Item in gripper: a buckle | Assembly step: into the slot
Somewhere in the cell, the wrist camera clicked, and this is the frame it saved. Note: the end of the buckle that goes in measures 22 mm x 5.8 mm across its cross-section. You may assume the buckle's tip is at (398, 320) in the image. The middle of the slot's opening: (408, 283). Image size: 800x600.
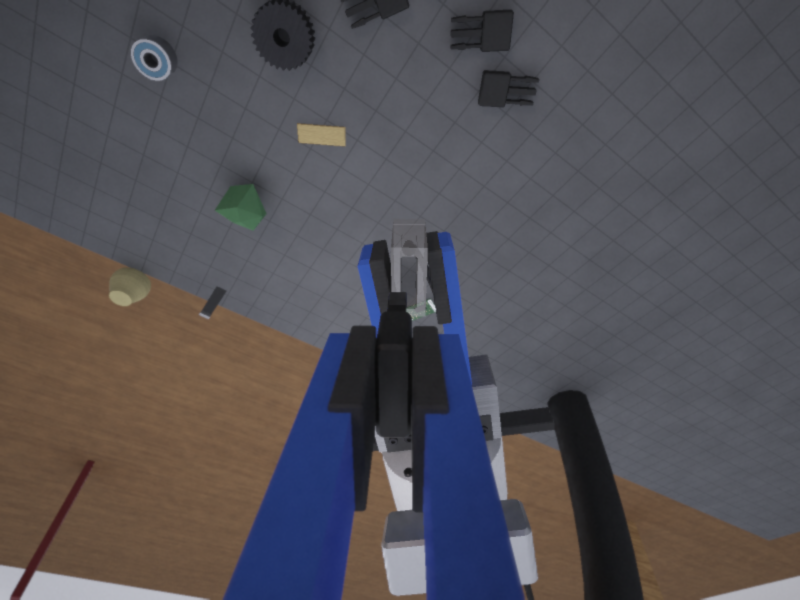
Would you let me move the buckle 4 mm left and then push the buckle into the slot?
Not yet. That move goes the wrong way. Tilt the buckle's back end 9 degrees away from the camera, pivoting on its tip. Shift the buckle 4 mm right. Then guide it straight in.
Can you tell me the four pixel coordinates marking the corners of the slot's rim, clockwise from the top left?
(400, 256), (418, 256), (416, 308), (400, 308)
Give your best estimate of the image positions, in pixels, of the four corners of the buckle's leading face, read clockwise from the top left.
(389, 292), (406, 292), (406, 346), (389, 346)
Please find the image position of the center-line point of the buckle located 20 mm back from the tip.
(396, 347)
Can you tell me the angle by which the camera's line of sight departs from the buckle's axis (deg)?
23
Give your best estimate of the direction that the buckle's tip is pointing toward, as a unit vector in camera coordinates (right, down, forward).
[0.02, -0.35, 0.94]
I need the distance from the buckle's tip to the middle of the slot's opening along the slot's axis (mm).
27
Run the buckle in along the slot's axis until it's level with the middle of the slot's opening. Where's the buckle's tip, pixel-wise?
(399, 283)
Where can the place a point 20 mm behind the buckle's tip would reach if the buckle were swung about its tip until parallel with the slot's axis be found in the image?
(396, 356)
